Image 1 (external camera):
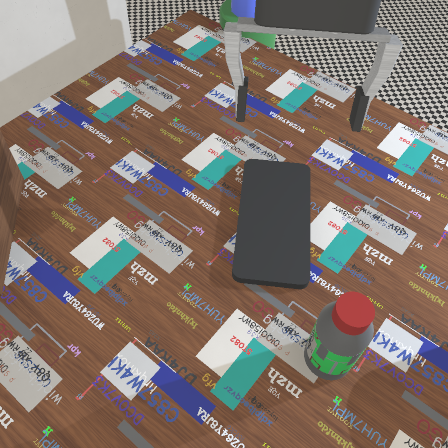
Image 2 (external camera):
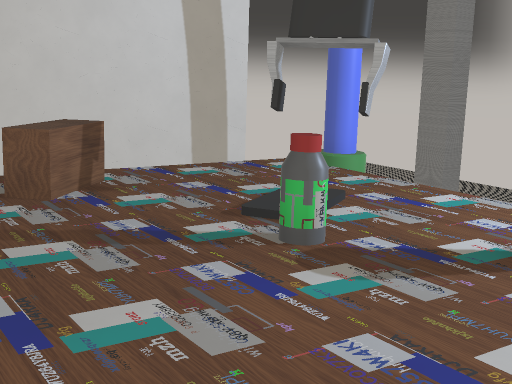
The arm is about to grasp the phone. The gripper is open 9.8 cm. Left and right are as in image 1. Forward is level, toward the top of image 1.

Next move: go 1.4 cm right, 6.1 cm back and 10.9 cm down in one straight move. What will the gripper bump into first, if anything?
The phone
